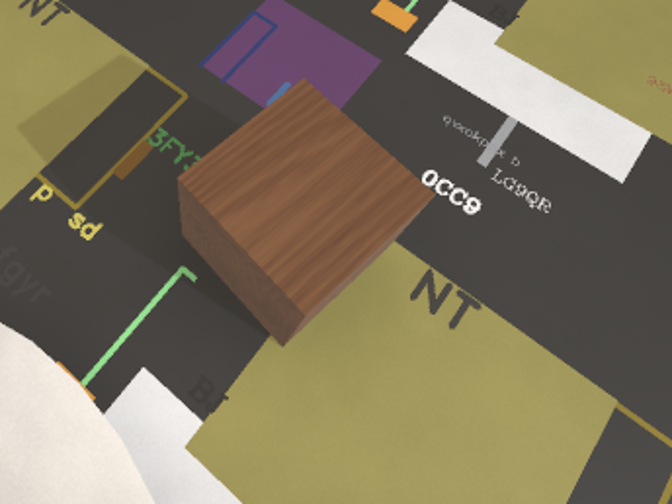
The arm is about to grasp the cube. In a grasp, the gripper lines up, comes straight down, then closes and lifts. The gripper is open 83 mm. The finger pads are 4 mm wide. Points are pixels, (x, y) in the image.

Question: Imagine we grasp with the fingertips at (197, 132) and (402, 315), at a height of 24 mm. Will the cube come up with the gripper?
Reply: Yes.
